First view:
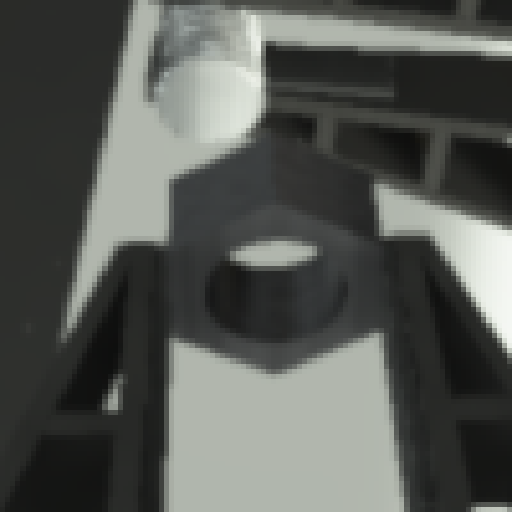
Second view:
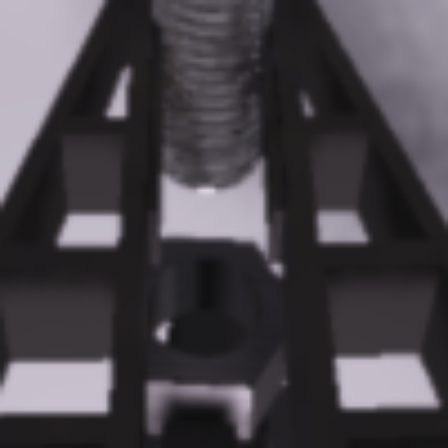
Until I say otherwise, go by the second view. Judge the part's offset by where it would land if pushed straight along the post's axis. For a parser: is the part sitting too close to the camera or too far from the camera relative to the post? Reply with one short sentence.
It is too close to the camera.
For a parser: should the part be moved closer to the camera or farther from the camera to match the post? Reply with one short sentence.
It should be moved farther from the camera.
